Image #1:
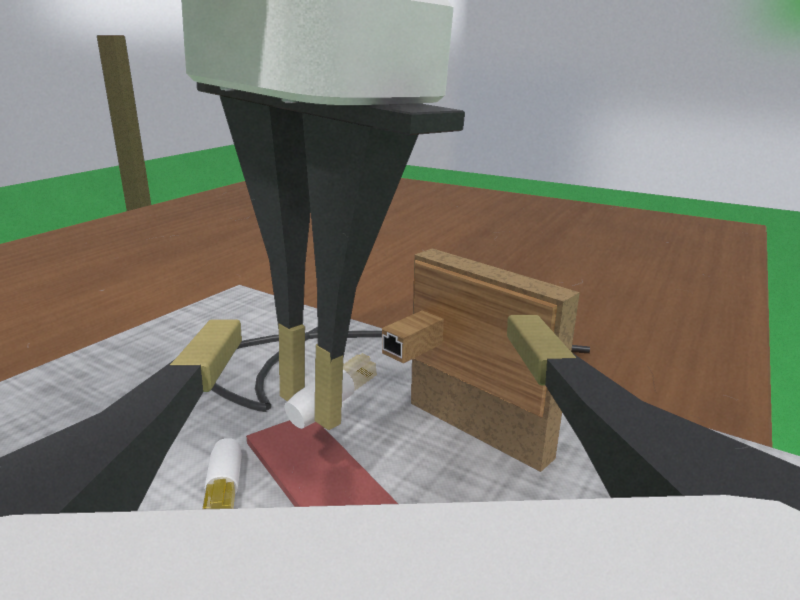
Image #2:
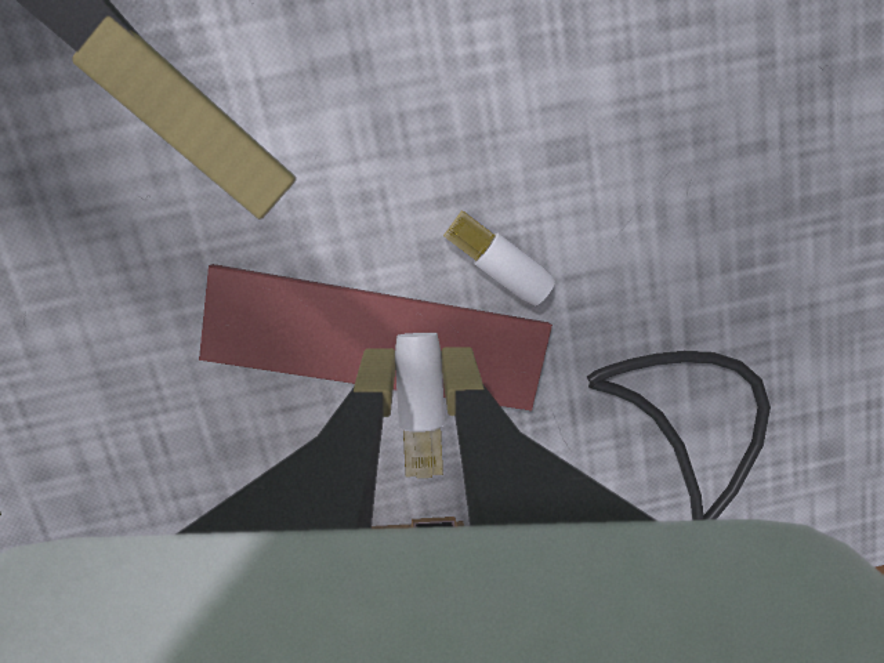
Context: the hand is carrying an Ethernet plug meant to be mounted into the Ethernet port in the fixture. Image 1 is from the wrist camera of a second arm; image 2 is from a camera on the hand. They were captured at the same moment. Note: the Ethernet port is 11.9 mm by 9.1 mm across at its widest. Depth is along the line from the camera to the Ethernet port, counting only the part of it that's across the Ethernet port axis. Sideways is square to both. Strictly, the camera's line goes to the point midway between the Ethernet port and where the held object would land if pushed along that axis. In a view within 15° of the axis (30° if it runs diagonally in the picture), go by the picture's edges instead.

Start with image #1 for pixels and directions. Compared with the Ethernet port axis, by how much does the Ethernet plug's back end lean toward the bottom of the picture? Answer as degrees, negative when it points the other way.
+7.5

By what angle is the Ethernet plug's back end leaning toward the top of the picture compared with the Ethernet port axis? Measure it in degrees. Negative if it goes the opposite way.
-7.5

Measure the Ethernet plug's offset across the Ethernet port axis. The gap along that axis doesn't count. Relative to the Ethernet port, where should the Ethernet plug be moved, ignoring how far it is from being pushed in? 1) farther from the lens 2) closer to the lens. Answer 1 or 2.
1

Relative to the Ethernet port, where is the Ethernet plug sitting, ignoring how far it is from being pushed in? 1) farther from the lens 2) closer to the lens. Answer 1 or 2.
2

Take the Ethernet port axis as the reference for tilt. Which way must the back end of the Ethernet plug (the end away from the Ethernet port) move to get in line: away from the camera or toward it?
Toward it

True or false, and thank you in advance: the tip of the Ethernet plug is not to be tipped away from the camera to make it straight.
False

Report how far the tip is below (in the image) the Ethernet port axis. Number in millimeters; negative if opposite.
+2.7
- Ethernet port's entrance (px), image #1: [392, 346]
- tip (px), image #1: [367, 364]
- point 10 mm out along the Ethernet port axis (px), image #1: [377, 353]
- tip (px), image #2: [424, 472]
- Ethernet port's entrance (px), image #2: [434, 528]
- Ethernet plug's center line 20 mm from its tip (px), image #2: [421, 410]
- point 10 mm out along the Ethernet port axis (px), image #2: [434, 500]
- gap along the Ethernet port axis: 19.4 mm
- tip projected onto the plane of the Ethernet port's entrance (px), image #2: [425, 527]
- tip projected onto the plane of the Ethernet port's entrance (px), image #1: [396, 350]

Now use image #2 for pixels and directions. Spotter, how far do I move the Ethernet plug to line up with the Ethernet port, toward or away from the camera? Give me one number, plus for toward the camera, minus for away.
+0.9 mm

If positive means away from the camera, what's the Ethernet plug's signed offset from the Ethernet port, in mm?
+0.9 mm
